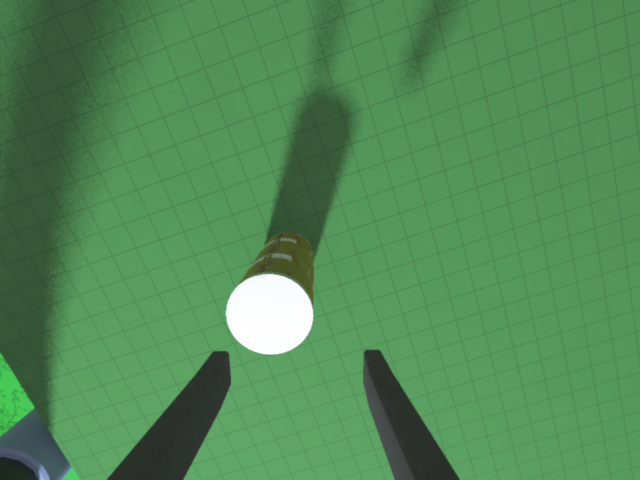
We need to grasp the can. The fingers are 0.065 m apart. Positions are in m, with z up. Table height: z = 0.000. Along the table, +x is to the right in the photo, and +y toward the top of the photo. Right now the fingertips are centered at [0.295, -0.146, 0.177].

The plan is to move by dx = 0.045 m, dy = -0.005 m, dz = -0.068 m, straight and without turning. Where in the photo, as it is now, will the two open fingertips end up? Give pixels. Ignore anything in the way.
[320, 315] and [412, 315]

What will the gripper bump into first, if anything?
The can

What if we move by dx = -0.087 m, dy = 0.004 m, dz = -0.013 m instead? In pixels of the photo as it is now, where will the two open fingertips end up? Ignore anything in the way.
[68, 348] and [193, 346]

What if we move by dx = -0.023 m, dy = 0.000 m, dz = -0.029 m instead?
[203, 338] and [316, 337]

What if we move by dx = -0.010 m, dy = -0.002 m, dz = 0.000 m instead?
[209, 372] and [341, 370]

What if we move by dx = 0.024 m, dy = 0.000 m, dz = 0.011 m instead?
[276, 383] and [418, 382]

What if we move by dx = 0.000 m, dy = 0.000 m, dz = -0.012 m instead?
[236, 354] and [360, 353]

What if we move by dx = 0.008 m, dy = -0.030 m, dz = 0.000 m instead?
[248, 420] and [376, 418]

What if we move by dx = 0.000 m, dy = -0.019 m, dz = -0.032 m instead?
[246, 364] and [354, 363]

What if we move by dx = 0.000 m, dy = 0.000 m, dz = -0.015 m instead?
[237, 351] and [359, 350]
